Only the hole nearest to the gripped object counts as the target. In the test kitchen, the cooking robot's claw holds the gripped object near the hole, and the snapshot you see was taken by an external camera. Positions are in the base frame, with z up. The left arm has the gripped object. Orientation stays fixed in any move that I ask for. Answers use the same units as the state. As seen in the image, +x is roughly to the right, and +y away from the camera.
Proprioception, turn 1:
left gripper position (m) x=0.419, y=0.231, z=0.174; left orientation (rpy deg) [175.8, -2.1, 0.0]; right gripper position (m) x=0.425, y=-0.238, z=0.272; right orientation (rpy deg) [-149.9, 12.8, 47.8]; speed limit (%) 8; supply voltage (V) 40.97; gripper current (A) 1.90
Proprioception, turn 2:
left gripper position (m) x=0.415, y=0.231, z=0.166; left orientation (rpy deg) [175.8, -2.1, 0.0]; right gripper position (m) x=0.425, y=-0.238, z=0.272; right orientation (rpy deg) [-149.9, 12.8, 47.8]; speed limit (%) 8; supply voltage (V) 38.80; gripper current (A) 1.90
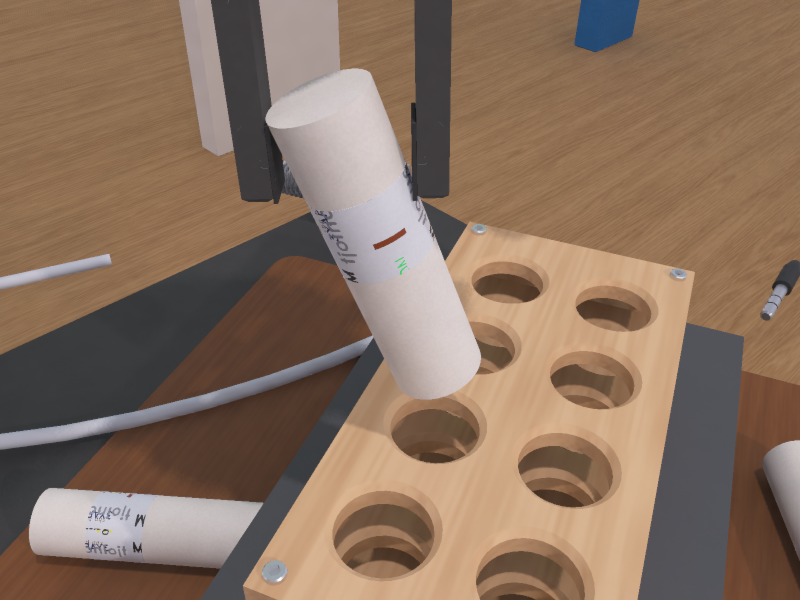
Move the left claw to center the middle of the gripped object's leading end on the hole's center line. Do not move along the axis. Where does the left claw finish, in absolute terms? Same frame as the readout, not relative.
x=0.415, y=0.232, z=0.166

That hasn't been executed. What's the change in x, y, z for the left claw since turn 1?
x=-0.004, y=0.000, z=-0.008

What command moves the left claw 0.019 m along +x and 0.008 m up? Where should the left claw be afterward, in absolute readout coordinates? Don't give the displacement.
x=0.434, y=0.231, z=0.174

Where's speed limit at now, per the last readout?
8%
